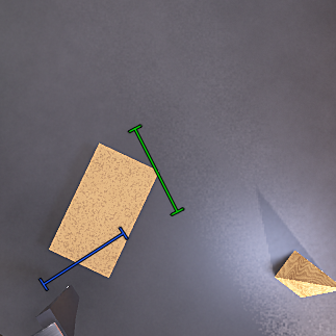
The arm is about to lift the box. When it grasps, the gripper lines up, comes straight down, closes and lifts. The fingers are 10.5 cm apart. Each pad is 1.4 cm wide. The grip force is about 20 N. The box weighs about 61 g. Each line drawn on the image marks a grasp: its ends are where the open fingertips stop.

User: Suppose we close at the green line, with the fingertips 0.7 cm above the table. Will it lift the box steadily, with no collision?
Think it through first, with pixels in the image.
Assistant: Open fingertips: [134, 128] and [177, 211]
Way in: clear.
The fingers overlap it by 2.1 cm from their tips.
They meet a corner or a slope.
That's too steep for friction to hold.
Answer: No
